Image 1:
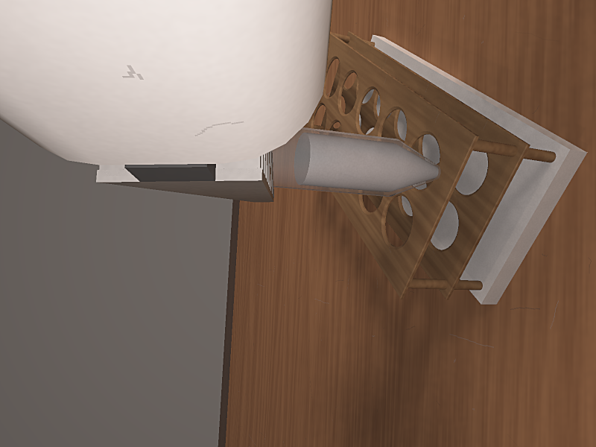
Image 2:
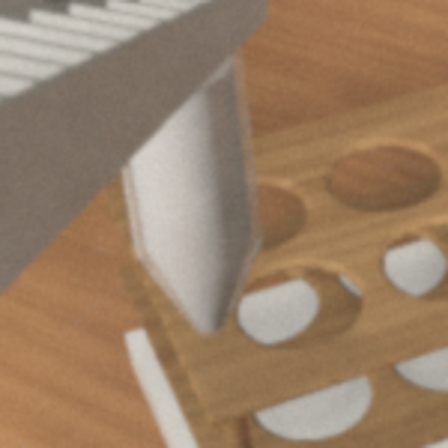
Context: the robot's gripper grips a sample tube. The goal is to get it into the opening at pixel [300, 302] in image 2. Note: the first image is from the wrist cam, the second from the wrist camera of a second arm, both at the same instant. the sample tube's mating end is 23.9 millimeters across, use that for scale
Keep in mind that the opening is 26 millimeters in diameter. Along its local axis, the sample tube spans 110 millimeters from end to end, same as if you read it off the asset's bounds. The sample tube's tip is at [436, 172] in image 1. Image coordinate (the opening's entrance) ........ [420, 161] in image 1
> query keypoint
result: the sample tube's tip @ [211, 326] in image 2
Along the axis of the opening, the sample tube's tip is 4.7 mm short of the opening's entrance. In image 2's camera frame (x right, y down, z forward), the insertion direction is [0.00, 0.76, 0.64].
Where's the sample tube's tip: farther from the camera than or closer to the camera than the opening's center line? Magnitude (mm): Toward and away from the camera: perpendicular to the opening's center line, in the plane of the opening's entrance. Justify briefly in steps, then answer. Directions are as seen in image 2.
Image 2: tip at [211, 326], opening at [300, 302]
Image 1: tip at [436, 172], opening at [420, 161]
Let g be the gap along the axis, d the offset away from image 2's camera, and s the offset to the right in image 2
s ≈ -18.4 mm
In image 2 it looks -2.5 mm out along the axis: 0.75 g + 0.66 d + 0.02 s = -2.5
In image 1 it looks 3.5 mm across the axis (down is positive): 0.82 d - 0.57 s = 3.5
Solving: g = 4.7 mm, d = -8.5 mm
Answer: closer, 8.5 mm

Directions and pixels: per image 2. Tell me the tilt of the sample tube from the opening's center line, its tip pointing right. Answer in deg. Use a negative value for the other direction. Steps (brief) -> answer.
Tip at [211, 326]
50 mm back along its center line: [181, 114]
If it were straight, that would be at [174, 123]
The difference has a component of 8.1 px right
At about 5.66 px/mm, that's 8.1 / 5.66 = 1.4 mm
Its tail end leans asin(1.4 / 50) = 2° that way, so its tip points left
Answer: -2

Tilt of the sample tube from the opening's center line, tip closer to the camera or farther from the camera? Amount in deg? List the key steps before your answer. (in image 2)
Tip at [211, 326]
50 mm back along its center line: [181, 114]
If it were straight, that would be at [174, 123]
The difference has a component of 8.0 px farther from the camera
At about 3.14 px/mm, that's 8.0 / 3.14 = 2.5 mm
Its tail end leans asin(2.5 / 50) = 3° that way, so its tip points closer to the camera
Answer: closer, 3 deg

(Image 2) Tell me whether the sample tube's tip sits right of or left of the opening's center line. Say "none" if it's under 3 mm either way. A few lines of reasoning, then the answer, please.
Tip at [211, 326], opening at [300, 302]
Gap along the axis ≈ 4.7 mm
Pushed straight in, it lands at [214, 343]
Its miss has a component of 91.0 px left
Scale that way ≈ 4.94 px/mm
Offset = 91.0 / 4.94 = 18.4 mm
Answer: left
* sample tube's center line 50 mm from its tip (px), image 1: [327, 161]
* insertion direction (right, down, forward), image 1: [0.93, 0.07, 0.35]
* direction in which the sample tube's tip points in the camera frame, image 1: [0.95, 0.06, 0.30]
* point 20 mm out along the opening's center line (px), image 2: [290, 228]
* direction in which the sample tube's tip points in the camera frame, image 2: [-0.01, 0.80, 0.60]
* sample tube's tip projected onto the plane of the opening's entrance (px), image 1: [445, 173]
